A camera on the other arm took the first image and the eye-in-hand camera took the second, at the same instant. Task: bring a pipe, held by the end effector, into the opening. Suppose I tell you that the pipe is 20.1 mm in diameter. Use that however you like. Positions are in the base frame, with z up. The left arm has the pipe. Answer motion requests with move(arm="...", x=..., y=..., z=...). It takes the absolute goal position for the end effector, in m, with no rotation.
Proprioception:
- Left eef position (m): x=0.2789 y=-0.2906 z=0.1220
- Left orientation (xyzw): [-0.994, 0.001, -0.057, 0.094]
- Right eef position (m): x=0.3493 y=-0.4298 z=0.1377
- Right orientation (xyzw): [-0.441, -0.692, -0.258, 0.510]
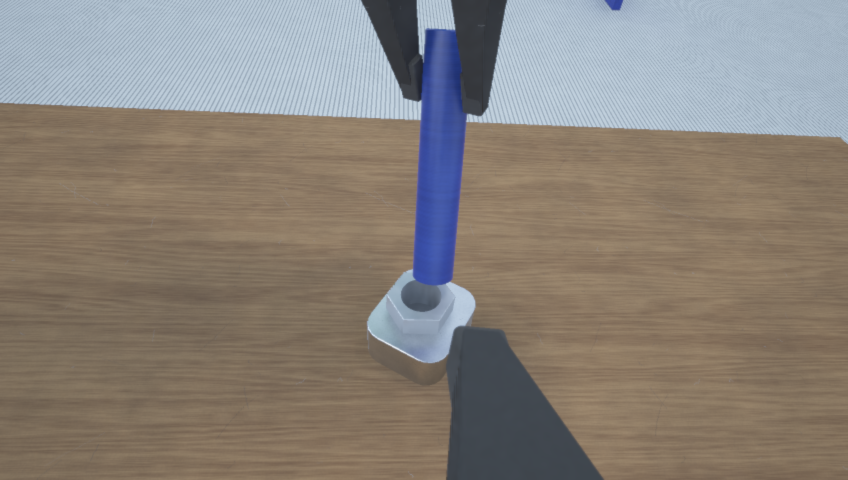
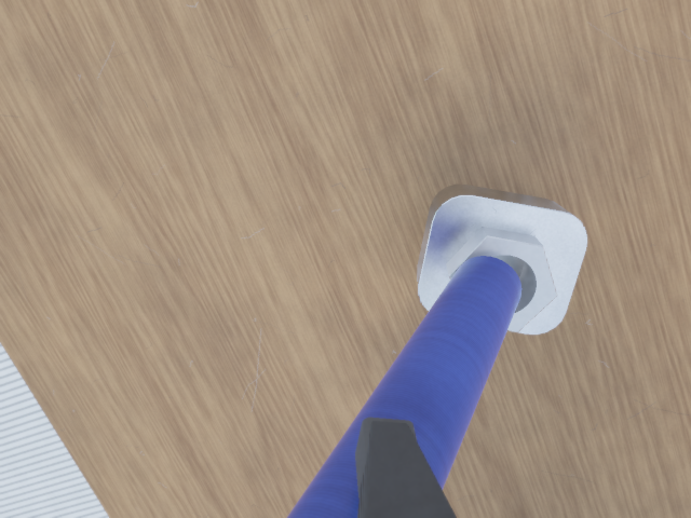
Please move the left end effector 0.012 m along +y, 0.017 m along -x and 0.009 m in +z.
move(arm="left", x=0.2619, y=-0.2786, z=0.1310)
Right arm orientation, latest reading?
[-0.441, -0.692, -0.258, 0.510]
